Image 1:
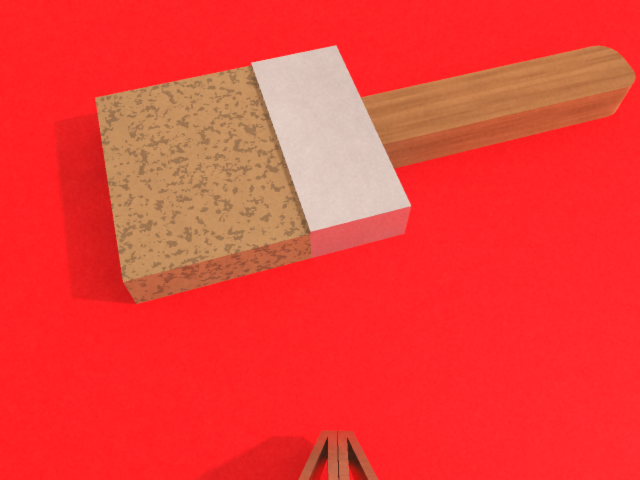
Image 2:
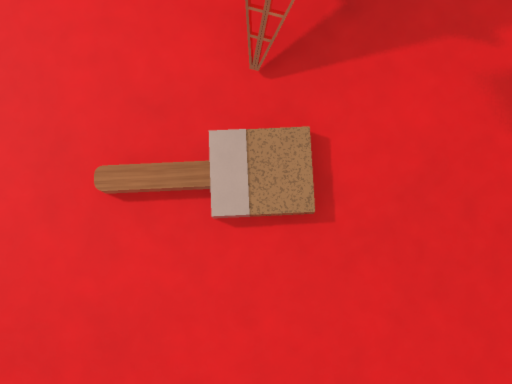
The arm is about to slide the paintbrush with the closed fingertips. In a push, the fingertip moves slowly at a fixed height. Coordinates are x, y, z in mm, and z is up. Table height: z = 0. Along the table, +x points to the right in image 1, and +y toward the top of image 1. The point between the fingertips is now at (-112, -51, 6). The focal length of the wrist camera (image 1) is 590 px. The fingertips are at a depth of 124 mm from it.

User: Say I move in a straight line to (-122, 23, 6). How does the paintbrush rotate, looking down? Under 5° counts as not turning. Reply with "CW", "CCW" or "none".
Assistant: CW

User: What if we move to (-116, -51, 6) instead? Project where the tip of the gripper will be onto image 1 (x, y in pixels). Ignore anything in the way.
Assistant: (316, 441)

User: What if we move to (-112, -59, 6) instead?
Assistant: (337, 479)
